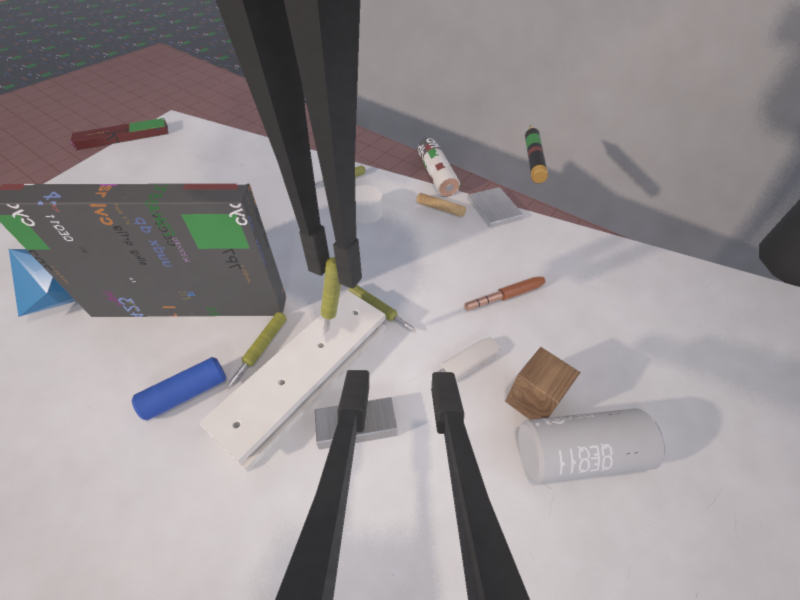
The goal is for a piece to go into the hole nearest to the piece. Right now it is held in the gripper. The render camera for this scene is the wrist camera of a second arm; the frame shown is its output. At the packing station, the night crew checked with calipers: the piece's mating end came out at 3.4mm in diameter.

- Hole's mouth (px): (321, 344)
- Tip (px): (325, 333)
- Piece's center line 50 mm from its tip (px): (333, 277)
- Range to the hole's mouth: 26.1 cm
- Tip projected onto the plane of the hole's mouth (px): (329, 348)
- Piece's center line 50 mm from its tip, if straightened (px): (312, 276)

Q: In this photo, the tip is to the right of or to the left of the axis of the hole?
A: Right

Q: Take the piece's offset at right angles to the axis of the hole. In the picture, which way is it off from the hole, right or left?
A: right

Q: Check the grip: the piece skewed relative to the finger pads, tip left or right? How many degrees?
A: Left, 10°

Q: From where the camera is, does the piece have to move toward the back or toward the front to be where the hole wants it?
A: back

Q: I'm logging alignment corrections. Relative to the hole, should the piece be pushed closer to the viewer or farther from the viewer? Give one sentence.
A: It should be pushed farther from the viewer.
